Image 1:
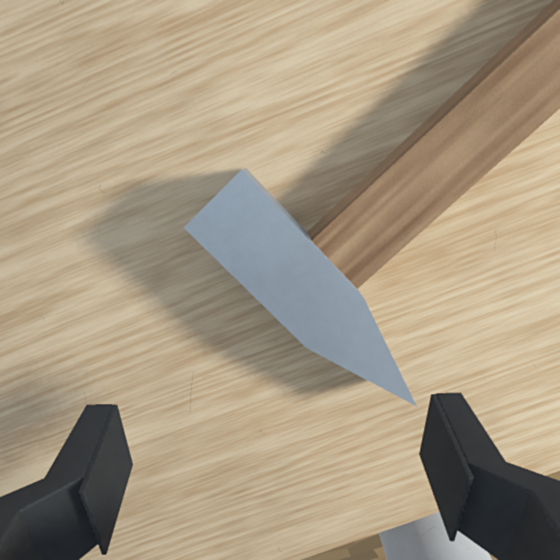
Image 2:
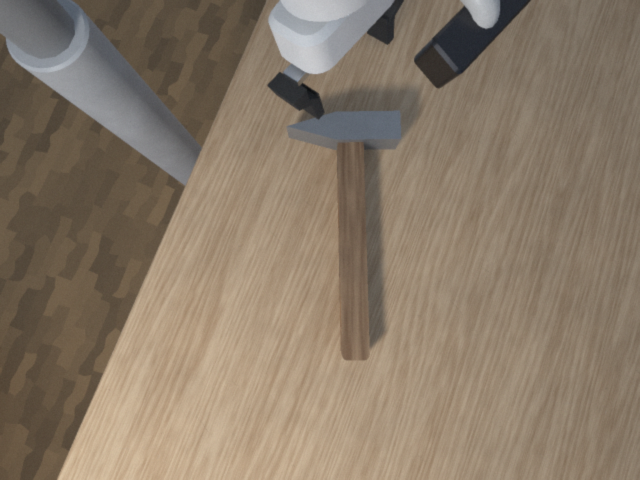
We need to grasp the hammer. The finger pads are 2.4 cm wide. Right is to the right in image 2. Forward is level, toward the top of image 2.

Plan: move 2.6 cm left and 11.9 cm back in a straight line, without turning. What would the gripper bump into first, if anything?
Nothing
